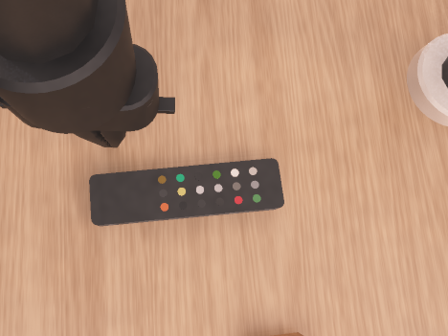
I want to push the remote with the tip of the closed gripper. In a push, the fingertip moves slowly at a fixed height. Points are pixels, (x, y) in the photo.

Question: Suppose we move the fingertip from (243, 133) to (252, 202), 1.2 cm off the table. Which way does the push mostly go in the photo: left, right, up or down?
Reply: down

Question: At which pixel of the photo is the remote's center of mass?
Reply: (185, 192)

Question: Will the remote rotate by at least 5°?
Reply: Yes.
